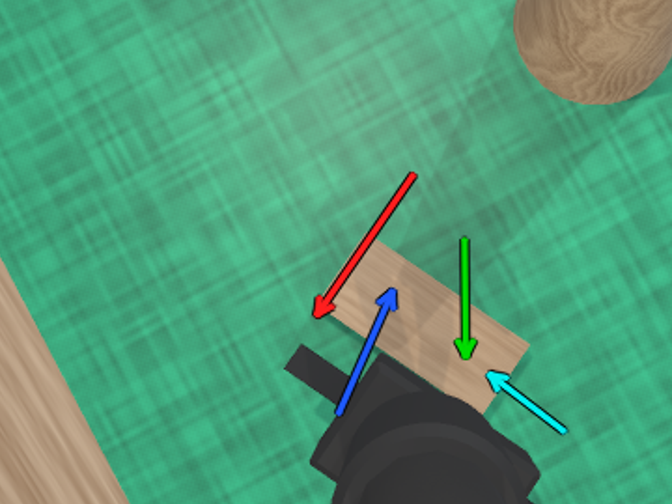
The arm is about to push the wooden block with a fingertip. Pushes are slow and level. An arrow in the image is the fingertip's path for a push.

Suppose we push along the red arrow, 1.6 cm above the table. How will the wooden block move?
It slides, and turns counterclockwise by about 45° (seen from above).
